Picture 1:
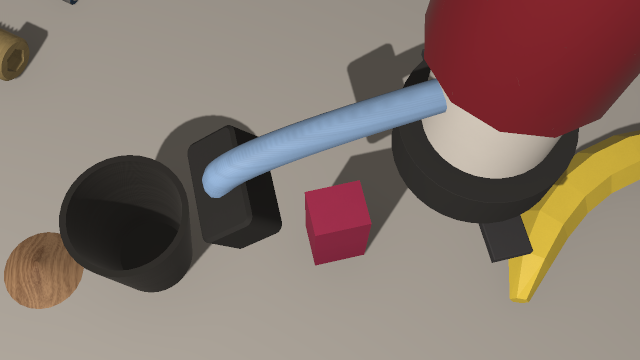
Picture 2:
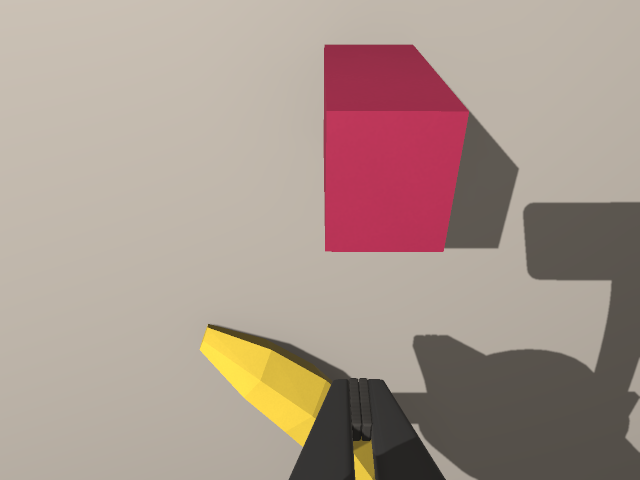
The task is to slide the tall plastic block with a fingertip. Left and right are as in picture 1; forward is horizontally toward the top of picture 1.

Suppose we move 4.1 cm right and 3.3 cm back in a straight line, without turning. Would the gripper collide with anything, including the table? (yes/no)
no
